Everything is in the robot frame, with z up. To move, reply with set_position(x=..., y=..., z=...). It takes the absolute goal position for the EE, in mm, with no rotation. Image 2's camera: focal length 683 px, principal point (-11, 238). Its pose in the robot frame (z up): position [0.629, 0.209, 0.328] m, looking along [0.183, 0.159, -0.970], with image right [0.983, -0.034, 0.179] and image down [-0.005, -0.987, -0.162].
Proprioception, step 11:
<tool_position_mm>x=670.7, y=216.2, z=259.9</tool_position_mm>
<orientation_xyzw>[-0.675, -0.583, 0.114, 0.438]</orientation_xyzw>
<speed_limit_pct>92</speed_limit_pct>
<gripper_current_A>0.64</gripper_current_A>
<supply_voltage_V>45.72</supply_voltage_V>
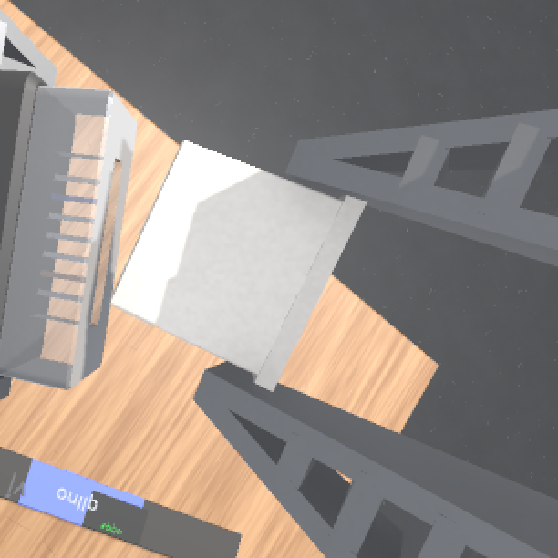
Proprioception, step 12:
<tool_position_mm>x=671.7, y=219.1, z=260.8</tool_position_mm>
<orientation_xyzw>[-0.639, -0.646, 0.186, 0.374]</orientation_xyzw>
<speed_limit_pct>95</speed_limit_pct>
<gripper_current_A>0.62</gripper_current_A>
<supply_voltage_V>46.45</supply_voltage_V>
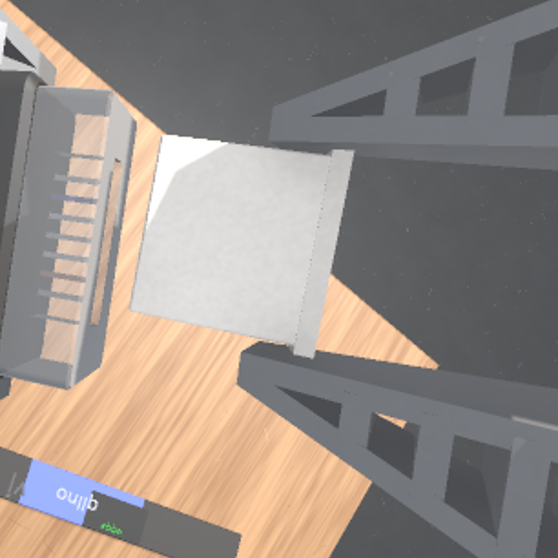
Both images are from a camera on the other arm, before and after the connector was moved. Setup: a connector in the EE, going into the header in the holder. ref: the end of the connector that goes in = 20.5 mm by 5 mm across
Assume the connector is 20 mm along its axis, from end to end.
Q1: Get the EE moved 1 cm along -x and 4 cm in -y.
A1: set_position(x=661.7, y=179.1, z=260.8)
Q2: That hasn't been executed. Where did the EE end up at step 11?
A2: x=670.7, y=216.2, z=259.9
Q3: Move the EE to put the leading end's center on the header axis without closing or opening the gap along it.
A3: set_position(x=673.4, y=216.7, z=256.7)
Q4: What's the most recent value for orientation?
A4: [-0.639, -0.646, 0.186, 0.374]
